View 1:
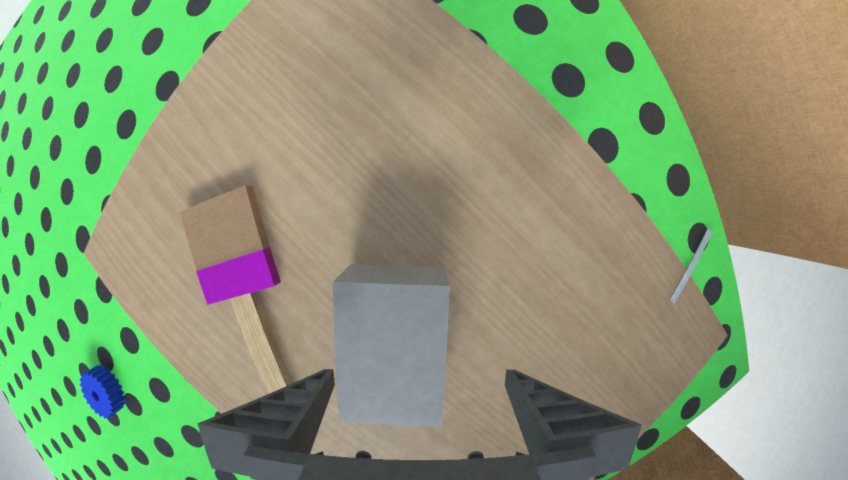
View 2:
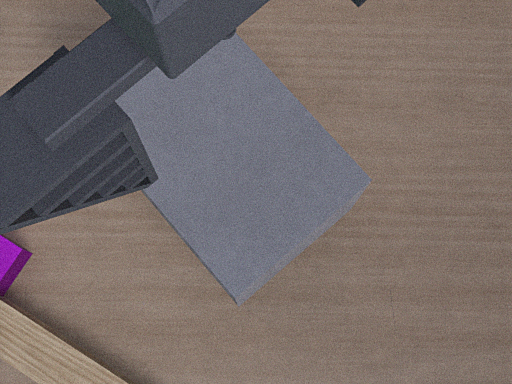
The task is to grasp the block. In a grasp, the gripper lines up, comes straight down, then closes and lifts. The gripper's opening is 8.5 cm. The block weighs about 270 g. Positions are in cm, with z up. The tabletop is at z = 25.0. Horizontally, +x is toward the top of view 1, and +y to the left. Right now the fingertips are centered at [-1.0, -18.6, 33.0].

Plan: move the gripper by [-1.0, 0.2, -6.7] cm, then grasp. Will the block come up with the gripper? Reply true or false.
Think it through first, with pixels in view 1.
Open fingertips: [353, 343] and [479, 344]
Their height above the table: 1.3 cm
Way in: a finger hits the block at [336, 377].
Answer: false

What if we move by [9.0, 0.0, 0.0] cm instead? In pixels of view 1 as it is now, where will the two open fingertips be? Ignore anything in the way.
[324, 193] and [513, 194]

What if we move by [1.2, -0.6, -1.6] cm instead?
[349, 343] and [510, 343]
